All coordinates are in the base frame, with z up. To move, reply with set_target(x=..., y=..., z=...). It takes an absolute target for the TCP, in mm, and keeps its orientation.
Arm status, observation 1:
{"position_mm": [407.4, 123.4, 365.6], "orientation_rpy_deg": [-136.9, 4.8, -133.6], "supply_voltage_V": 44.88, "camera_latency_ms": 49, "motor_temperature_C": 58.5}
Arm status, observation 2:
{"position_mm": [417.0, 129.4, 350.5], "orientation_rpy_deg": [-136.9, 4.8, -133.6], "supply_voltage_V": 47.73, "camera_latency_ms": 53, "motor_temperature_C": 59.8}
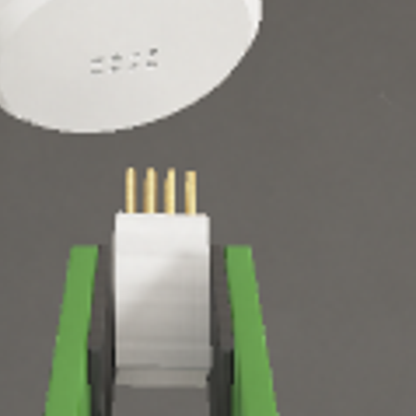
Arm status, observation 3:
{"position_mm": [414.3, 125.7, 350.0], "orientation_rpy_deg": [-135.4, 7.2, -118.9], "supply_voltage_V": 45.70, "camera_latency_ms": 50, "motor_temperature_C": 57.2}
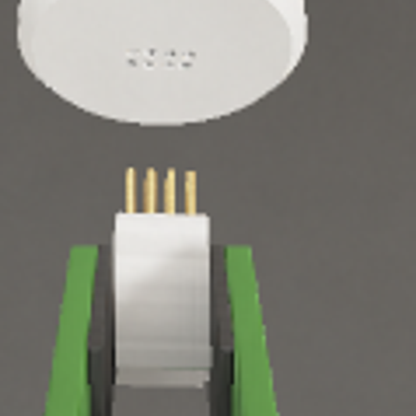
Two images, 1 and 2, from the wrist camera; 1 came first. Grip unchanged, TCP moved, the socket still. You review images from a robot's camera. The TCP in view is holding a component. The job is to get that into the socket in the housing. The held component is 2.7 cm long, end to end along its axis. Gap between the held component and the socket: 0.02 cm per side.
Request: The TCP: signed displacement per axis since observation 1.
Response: [6.9, 2.3, -15.6]
